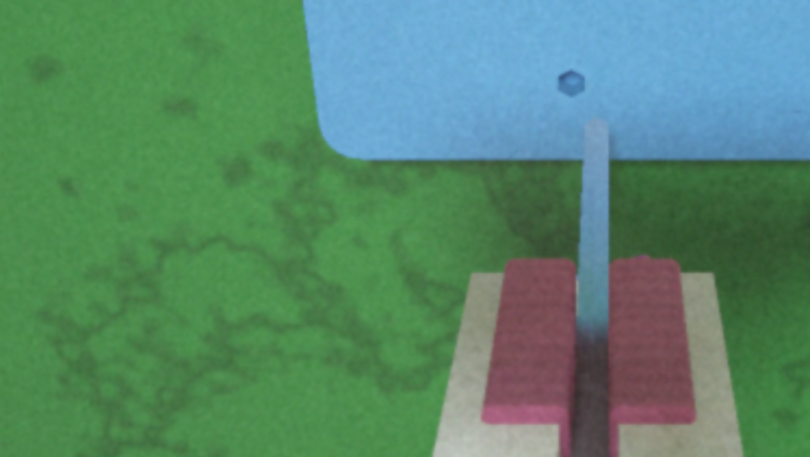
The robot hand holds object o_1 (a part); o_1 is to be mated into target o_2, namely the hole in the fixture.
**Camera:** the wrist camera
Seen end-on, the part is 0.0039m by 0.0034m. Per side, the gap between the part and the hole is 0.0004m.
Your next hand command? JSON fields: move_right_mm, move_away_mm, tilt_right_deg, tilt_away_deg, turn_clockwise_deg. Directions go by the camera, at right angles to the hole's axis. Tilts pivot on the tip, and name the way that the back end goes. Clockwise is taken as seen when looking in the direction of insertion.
{"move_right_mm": -4.1, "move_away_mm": -2.0, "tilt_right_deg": 0, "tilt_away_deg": 0, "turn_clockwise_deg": 0}
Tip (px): (596, 128)
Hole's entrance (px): (571, 83)
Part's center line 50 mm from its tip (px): (592, 337)
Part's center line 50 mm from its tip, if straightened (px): (592, 337)
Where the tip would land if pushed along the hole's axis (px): (597, 96)
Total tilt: 0°
